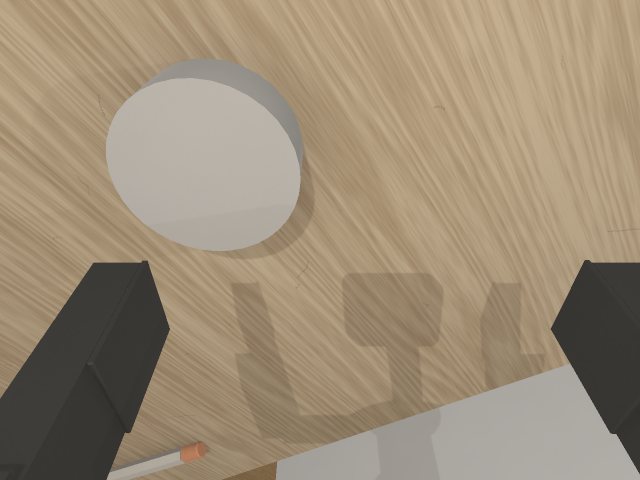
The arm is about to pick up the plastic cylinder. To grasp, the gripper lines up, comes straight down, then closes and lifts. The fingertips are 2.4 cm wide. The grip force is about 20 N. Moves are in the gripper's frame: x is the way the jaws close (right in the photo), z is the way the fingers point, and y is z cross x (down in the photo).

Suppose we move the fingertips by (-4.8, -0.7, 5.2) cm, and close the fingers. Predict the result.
It's held firmly, and lifts cleanly.

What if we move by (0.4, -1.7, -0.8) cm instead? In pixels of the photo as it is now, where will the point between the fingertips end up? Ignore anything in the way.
(386, 264)

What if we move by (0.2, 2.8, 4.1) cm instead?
(353, 270)

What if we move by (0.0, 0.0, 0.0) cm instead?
(361, 296)
